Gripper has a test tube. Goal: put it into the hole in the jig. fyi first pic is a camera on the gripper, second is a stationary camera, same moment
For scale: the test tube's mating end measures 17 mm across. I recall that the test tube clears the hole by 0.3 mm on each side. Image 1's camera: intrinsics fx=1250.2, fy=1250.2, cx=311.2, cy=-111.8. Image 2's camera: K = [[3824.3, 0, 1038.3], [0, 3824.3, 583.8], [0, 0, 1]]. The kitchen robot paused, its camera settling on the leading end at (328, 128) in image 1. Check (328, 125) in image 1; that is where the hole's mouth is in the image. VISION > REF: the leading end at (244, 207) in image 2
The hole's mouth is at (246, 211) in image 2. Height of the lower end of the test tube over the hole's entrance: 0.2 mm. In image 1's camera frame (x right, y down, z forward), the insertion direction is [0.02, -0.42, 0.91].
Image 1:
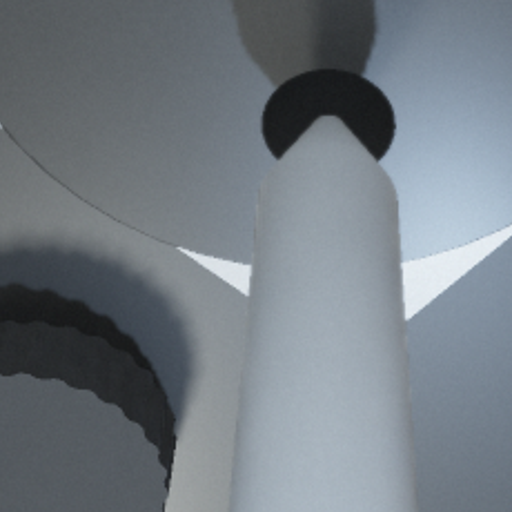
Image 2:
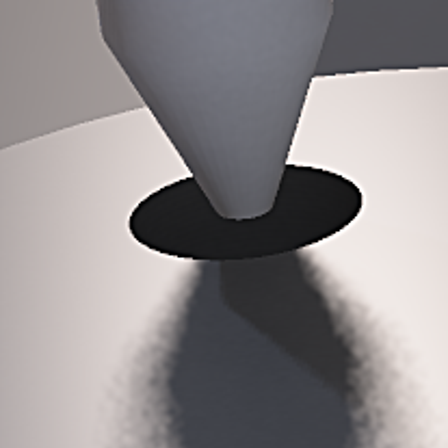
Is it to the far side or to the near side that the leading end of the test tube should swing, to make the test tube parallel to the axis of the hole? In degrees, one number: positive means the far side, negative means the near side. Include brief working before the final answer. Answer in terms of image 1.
If it were straight, the test tube would be seen about 36° from end-on
It's seen about 36° from end-on
Its back end leans 36 - 36 = 0°
So: 0
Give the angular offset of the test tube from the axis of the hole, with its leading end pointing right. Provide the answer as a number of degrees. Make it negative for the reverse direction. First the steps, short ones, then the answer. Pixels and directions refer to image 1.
Leading end at (328, 128)
50 mm back along its center line: (324, 441)
If it were straight, that would be at (324, 442)
The difference has a component of 0.1 px right
At about 10.55 px/mm, that's 0.1 / 10.55 = 0.0 mm
Its back end leans asin(0.0 / 50) = 0° that way
So: 0
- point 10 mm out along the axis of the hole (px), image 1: (327, 173)
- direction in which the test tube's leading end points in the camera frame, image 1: [0.02, -0.42, 0.91]
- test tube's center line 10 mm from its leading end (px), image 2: (227, 85)
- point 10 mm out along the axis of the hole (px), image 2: (228, 89)
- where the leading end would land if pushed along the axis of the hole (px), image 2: (245, 209)
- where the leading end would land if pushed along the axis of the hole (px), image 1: (328, 127)
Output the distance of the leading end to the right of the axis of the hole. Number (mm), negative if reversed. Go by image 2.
-0.1
